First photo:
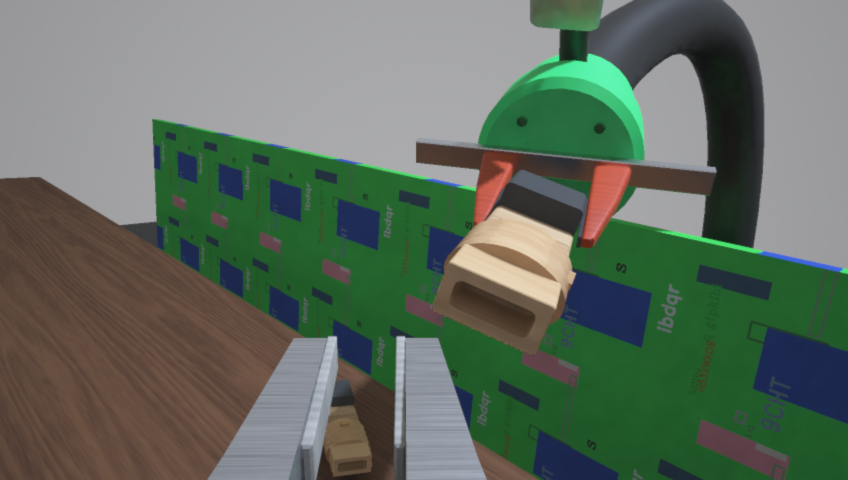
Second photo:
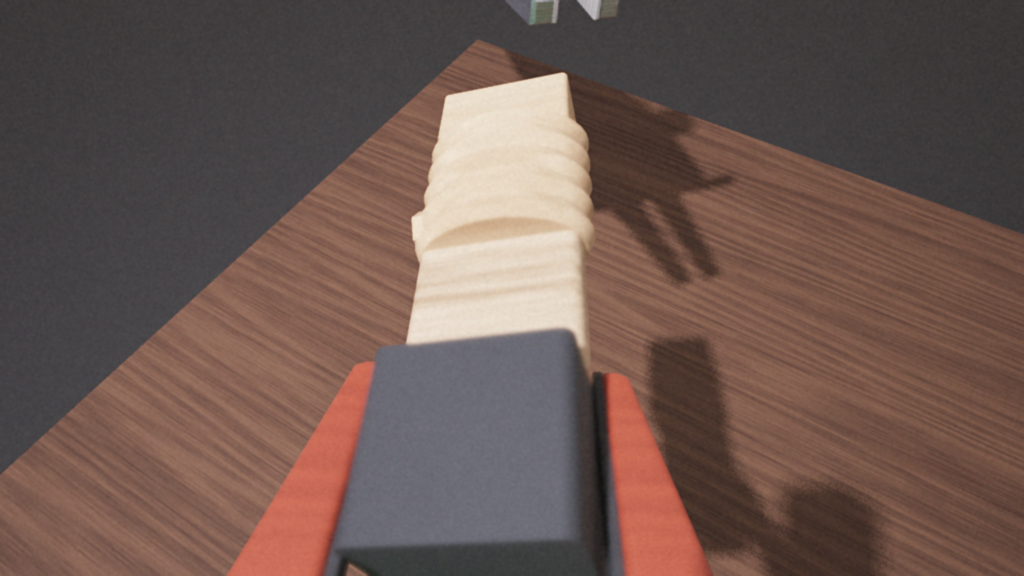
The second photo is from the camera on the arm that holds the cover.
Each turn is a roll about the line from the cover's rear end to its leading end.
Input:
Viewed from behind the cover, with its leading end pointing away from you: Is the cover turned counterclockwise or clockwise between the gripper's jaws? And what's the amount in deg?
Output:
counterclockwise, 15 degrees
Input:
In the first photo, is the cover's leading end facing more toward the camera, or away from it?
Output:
toward
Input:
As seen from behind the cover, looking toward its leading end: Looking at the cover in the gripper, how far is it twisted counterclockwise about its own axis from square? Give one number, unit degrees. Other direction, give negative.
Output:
15
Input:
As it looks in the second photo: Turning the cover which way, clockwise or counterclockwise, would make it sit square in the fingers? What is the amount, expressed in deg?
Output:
clockwise, 15 degrees
